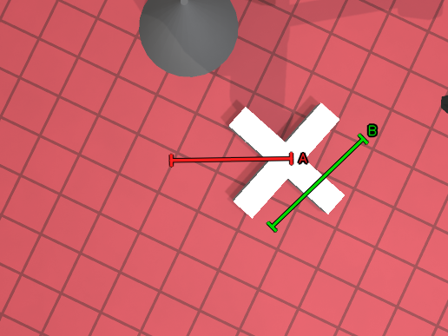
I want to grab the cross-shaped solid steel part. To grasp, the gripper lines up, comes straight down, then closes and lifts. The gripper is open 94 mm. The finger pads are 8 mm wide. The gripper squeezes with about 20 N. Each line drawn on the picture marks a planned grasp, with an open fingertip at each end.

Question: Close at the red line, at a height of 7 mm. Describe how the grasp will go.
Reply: A finger hits the cross-shaped solid steel part on the way in.
